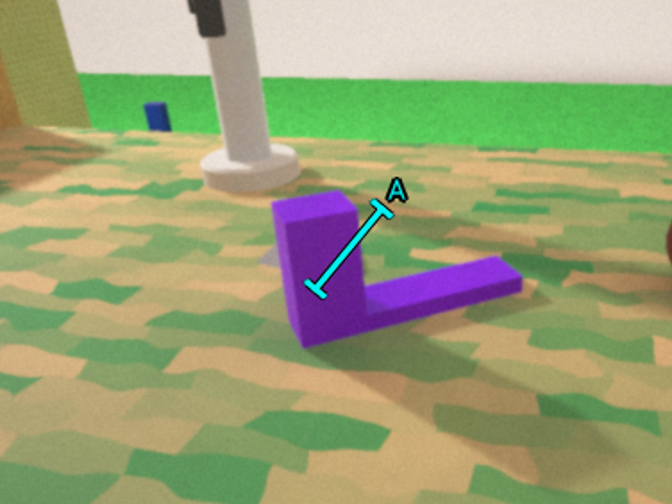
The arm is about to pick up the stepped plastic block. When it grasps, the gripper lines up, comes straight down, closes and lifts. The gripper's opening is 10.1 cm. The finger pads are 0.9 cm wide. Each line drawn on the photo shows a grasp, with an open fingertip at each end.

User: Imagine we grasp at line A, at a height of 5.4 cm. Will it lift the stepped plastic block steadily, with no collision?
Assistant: No
